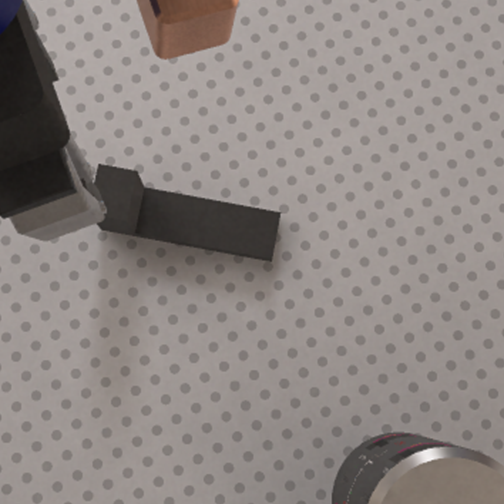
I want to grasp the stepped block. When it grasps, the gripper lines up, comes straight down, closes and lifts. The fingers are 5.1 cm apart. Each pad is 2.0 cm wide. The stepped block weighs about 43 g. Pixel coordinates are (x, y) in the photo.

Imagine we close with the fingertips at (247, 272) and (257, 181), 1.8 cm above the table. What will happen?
A finger catches its edge, and pushes it aside.
